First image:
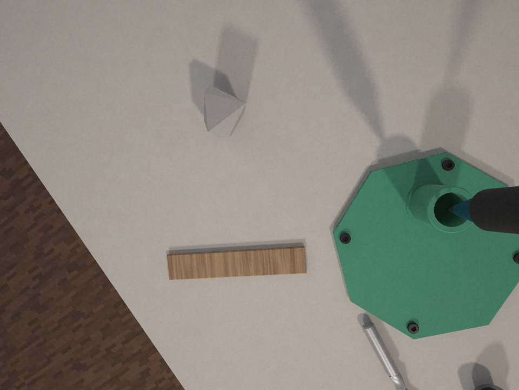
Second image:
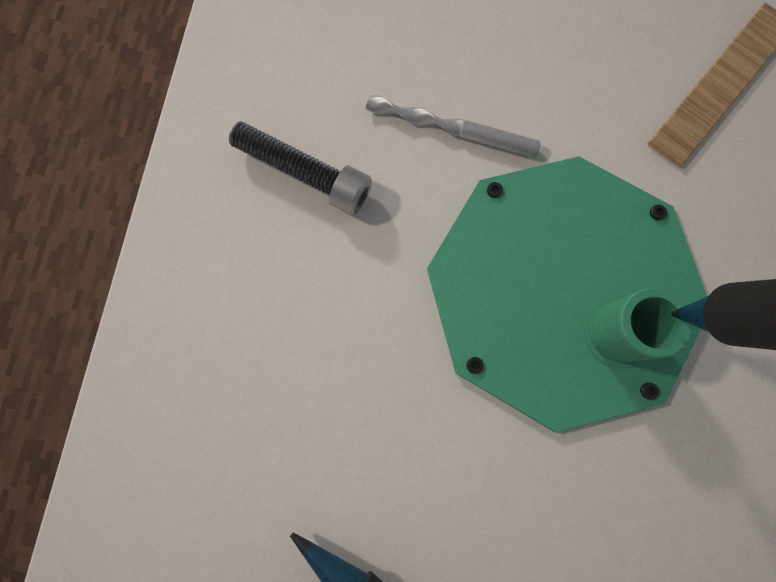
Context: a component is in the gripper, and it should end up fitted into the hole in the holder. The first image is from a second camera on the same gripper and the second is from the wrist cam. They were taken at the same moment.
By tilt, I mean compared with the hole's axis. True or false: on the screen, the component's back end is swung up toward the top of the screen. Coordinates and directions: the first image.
True
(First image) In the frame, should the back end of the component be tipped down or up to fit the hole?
down
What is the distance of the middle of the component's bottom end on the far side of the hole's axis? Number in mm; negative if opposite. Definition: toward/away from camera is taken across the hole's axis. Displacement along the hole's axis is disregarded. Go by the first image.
-3.8
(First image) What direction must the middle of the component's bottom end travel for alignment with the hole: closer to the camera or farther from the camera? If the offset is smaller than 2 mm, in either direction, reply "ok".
farther
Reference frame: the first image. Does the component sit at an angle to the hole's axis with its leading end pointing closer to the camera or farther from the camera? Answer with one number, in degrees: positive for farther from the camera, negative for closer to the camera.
-5
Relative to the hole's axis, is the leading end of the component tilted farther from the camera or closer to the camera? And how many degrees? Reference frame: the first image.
5° closer
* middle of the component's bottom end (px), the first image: (449, 209)
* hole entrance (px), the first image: (452, 209)
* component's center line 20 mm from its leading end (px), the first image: (473, 209)
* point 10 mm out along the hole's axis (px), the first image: (460, 211)
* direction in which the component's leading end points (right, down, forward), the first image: [0.01, 0.04, 1.00]
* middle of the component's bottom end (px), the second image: (673, 313)
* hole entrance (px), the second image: (656, 322)
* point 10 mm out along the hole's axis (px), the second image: (671, 318)
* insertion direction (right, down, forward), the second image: [0.00, 0.19, 0.98]
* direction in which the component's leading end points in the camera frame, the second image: [0.01, 0.04, 1.00]
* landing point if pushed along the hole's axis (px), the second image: (664, 316)
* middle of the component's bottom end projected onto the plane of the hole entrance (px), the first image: (444, 208)
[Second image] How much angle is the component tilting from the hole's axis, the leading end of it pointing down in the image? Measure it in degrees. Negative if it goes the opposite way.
-8
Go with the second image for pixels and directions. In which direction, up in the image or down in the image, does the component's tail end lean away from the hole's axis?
down
